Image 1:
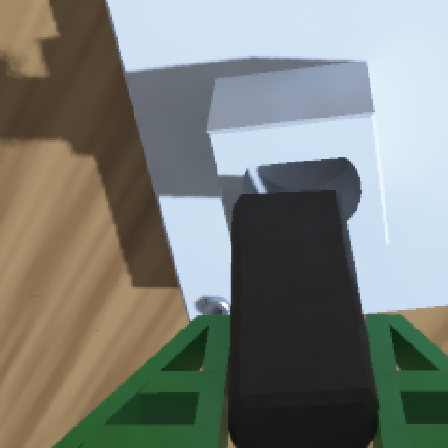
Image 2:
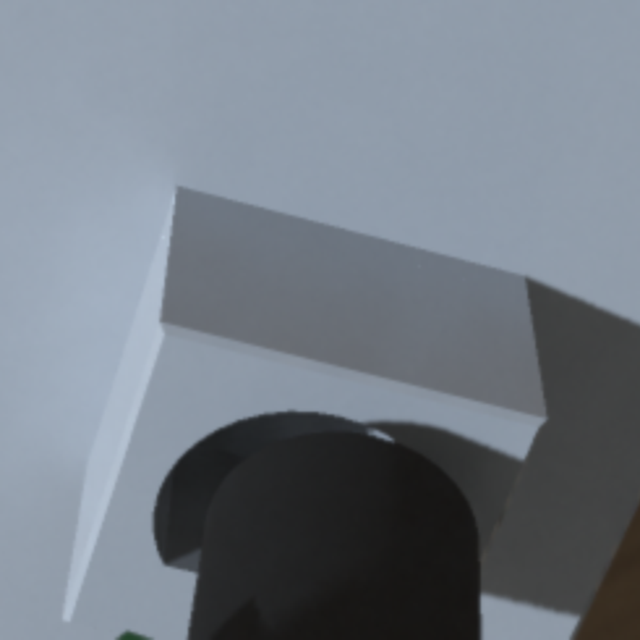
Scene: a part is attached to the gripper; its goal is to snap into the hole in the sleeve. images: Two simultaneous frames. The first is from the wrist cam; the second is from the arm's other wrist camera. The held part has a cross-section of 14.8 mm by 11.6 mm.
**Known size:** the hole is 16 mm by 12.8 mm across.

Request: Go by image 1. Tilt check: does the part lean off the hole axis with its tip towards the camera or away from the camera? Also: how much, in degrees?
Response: Away, 0.5°

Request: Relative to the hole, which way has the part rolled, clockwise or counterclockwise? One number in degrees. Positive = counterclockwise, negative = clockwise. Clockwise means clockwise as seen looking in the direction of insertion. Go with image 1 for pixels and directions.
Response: -7.1

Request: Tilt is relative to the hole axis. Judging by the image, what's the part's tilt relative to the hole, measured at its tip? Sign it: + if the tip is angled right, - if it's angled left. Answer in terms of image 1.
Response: -3.1°

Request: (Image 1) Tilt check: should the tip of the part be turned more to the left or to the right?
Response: right

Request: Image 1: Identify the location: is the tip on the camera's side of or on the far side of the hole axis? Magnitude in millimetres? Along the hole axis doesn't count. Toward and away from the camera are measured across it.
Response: Far side, 2.2 mm
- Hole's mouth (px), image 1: (301, 191)
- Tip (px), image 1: (288, 214)
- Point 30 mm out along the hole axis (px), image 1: (304, 387)
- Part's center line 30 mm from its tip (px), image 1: (304, 417)
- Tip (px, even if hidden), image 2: (342, 532)
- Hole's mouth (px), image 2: (297, 527)
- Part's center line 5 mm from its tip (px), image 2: (337, 598)
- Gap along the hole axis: 1.9 mm
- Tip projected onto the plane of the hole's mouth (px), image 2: (341, 508)
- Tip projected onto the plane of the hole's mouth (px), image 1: (288, 204)
